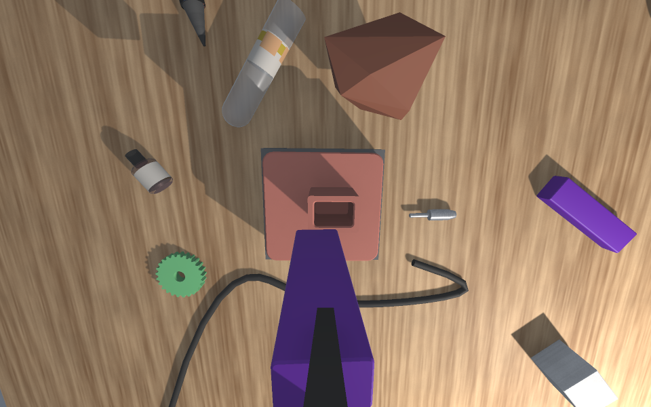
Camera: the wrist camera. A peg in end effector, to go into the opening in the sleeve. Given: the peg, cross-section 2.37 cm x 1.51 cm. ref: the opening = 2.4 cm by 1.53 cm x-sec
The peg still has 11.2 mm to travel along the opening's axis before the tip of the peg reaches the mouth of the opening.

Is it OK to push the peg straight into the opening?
No. Move the peg 11 mm to the right and 13 mm nearer to the camera. Then slide it straight in.
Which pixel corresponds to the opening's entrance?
(333, 214)
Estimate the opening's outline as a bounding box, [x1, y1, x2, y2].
[314, 202, 353, 226]
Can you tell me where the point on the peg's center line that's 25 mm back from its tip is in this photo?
(317, 261)
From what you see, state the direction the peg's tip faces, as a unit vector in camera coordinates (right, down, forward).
[-0.05, -0.23, 0.97]
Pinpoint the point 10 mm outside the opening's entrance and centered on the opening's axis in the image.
(334, 219)
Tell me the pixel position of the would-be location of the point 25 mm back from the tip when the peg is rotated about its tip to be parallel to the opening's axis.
(316, 260)
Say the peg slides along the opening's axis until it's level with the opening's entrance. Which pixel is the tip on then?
(317, 235)
